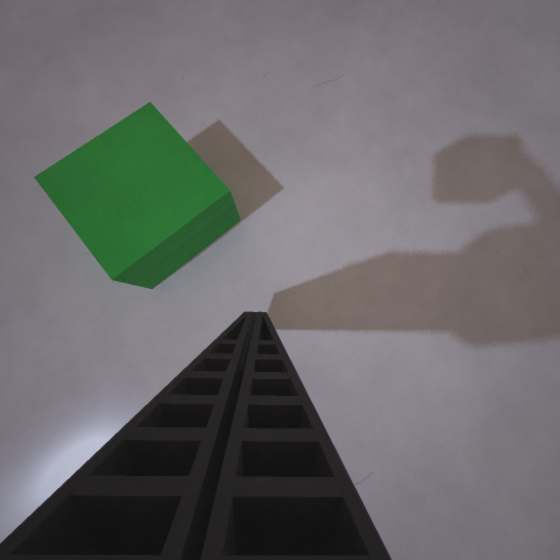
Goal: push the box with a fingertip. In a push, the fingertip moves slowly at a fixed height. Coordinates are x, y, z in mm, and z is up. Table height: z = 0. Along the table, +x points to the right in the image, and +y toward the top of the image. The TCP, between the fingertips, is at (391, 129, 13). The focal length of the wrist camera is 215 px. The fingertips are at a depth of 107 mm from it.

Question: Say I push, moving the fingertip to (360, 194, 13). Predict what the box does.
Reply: It slides, and turns counterclockwise by about 20° (seen from above).

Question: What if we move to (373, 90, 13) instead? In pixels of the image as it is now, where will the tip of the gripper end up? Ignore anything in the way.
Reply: (214, 411)
